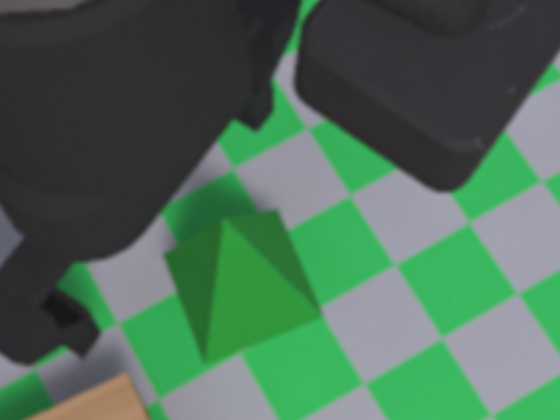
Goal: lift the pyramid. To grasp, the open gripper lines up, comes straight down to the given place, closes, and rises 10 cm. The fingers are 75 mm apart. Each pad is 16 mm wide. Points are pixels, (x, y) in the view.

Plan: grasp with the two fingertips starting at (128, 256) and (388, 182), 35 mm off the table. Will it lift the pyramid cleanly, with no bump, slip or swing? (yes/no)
yes
